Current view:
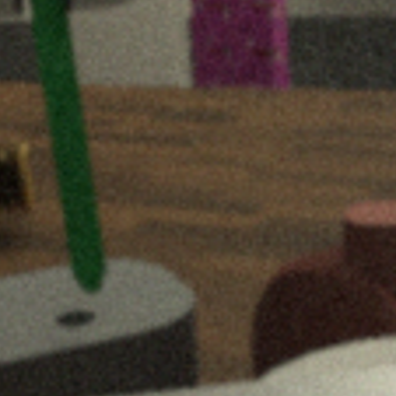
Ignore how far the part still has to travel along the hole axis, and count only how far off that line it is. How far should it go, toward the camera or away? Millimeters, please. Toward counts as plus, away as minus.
-3.8 mm
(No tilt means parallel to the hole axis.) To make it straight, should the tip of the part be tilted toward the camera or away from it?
The tip should be tilted 4° away from the camera.
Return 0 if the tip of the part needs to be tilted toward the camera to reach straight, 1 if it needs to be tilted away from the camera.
1
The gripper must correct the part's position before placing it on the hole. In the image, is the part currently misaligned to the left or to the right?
To the right
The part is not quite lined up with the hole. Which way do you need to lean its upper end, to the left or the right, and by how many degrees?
To the right, 3°
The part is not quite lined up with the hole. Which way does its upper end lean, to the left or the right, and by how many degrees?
To the left, 3°
